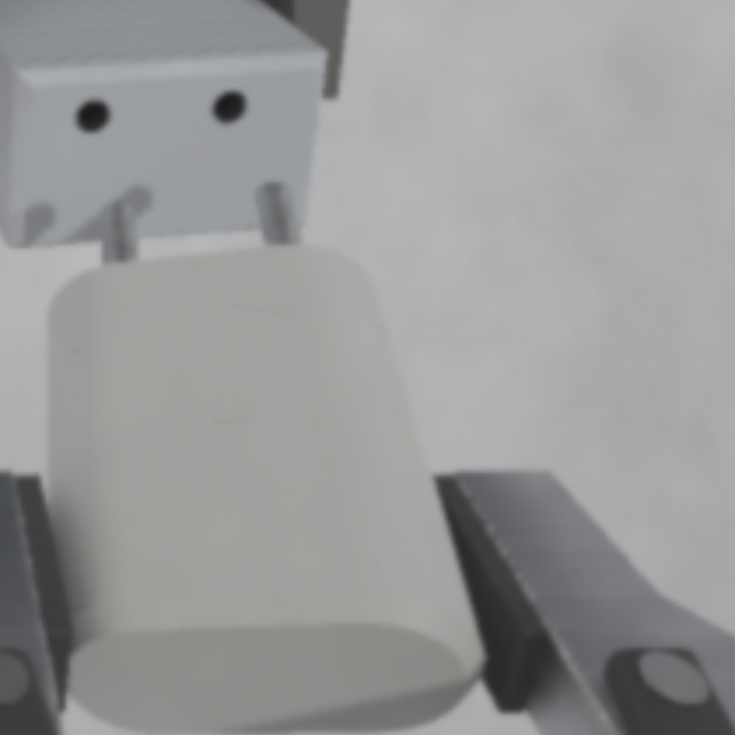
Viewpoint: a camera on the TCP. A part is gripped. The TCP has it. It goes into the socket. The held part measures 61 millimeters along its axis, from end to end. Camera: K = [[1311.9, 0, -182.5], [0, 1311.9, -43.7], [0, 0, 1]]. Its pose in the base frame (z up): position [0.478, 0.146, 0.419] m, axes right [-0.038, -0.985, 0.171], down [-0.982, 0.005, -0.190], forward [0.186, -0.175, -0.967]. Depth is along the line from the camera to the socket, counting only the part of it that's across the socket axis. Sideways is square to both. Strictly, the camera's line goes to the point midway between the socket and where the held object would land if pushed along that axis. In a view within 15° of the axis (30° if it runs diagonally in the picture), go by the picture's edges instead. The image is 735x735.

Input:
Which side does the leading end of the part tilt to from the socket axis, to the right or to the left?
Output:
Right

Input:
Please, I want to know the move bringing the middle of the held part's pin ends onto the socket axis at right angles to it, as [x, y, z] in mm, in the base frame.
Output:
[5.6, -0.1, 3.1]

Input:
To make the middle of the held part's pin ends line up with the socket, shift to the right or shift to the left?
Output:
Right

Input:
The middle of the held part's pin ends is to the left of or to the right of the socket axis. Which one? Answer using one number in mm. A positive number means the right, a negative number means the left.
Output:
-5

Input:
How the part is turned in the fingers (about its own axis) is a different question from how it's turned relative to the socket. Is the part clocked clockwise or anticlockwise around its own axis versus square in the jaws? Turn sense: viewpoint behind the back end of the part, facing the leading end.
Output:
Anticlockwise

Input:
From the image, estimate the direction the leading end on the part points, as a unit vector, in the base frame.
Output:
[0.65, -0.30, -0.70]

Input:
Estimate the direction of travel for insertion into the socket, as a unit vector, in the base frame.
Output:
[0.49, -0.03, -0.87]

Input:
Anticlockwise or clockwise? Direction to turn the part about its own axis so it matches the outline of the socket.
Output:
Clockwise

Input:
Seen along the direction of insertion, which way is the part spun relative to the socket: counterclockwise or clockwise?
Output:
It's spun counterclockwise.

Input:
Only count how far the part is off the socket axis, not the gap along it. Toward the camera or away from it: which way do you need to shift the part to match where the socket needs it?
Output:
Toward

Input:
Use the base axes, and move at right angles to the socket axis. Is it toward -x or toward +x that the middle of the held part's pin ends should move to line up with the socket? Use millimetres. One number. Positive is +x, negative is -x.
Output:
+6
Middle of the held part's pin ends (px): x=193, y=201
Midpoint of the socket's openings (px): x=161, y=111
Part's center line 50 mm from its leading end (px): x=242, y=561
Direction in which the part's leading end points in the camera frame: [0.15, -0.51, 0.85]
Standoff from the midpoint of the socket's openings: 13 mm
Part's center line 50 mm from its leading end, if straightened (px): x=421, y=474
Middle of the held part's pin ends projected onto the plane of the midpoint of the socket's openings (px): x=155, y=155
